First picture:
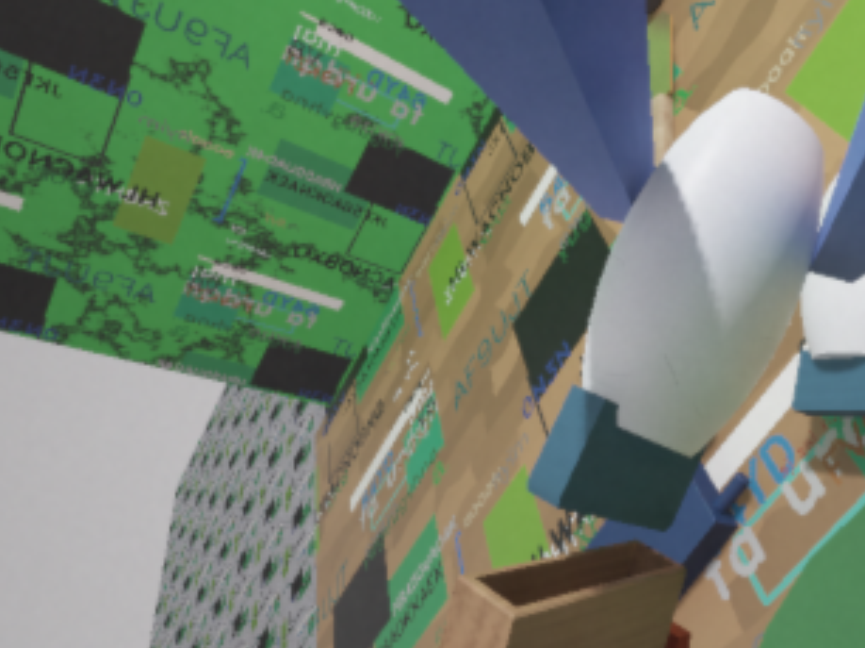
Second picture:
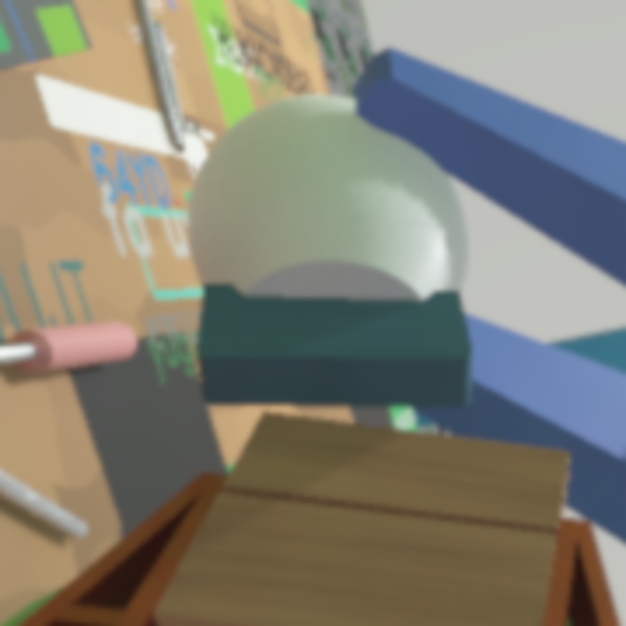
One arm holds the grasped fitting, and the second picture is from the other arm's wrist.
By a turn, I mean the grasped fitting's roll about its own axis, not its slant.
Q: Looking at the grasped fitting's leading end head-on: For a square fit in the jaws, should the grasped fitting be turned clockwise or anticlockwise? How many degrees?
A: Clockwise, 29°
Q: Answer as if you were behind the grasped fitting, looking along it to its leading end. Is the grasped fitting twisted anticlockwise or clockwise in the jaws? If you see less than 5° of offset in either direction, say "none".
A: Clockwise
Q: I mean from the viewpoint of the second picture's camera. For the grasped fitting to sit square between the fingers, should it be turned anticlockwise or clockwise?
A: Clockwise
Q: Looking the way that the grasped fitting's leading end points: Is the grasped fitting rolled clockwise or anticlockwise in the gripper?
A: Clockwise
